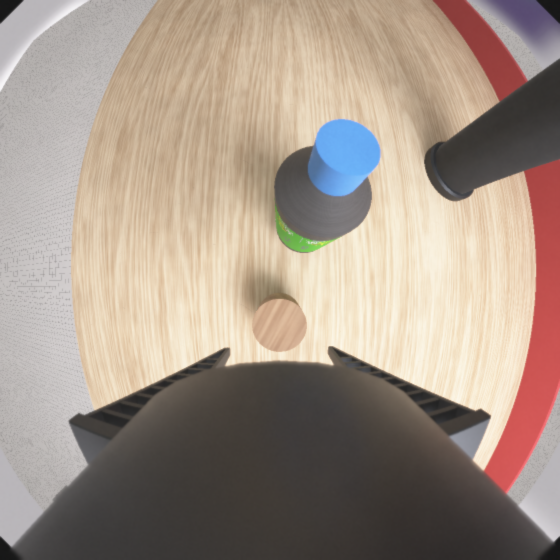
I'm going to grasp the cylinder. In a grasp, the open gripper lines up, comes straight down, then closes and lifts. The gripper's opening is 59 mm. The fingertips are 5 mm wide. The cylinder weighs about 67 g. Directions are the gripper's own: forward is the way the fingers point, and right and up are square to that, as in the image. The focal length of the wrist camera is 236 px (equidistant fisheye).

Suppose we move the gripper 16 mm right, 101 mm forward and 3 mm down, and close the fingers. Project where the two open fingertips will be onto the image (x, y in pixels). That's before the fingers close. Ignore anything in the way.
(265, 321) and (323, 320)

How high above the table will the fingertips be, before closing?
30 mm

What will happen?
A finger hits the cylinder on the way in.

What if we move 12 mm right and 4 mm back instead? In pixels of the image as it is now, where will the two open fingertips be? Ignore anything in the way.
(249, 353) and (348, 351)

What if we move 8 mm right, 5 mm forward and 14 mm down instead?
(244, 369) and (336, 367)

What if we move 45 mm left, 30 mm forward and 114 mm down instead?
(199, 448) and (263, 454)

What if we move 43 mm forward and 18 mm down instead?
(242, 354) and (316, 353)
